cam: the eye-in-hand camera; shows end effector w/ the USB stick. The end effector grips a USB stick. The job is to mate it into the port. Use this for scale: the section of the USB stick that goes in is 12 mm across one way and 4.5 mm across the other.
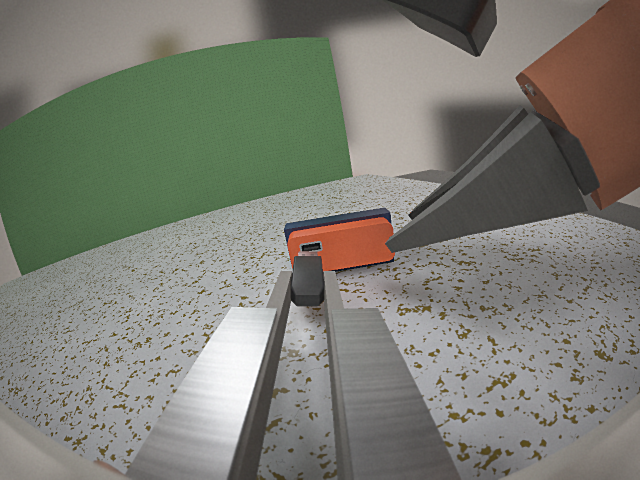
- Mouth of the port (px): (311, 247)
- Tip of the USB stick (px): (308, 254)
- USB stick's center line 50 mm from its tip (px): (307, 296)
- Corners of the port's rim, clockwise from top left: (301, 245), (319, 242), (320, 249), (302, 252)
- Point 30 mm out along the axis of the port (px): (310, 267)
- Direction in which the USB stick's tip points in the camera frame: [-0.01, -0.34, 0.94]
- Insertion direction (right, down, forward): [0.00, -0.34, 0.94]
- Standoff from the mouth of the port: 7.2 mm
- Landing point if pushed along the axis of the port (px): (308, 250)
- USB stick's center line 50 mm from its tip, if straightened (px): (306, 296)

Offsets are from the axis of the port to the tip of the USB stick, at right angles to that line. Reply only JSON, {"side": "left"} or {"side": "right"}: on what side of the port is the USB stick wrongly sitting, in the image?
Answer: {"side": "left"}

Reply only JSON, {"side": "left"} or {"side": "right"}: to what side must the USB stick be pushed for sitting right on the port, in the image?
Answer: {"side": "right"}

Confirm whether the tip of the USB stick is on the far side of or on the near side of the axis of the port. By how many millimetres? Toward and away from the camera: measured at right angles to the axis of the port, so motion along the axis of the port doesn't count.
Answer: Far side, 2.1 mm

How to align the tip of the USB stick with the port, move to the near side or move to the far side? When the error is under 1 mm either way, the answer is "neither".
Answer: Near side

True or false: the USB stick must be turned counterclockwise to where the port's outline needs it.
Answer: True
